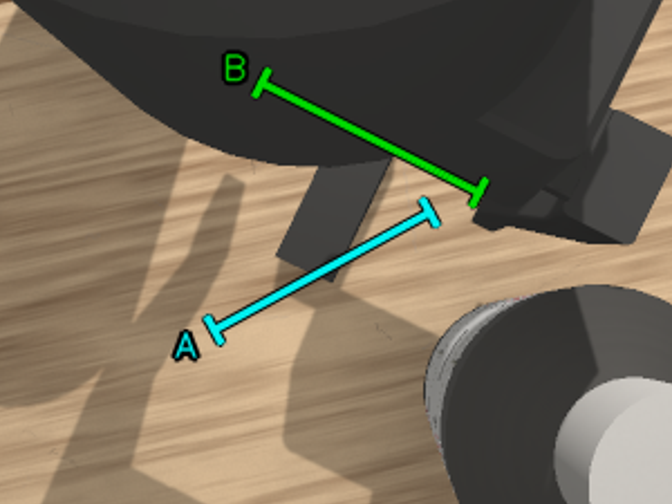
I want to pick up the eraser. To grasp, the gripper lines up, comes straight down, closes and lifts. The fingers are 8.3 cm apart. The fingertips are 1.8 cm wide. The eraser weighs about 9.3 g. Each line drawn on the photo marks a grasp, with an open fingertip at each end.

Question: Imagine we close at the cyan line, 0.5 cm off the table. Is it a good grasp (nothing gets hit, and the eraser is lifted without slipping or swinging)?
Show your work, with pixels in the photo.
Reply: Open fingertips: [214, 330] and [429, 212]
Way in: clear.
The fingers overlap it by 0.7 cm from their tips.
They meet a corner or a slope.
That's too steep for friction to hold.
Answer: No
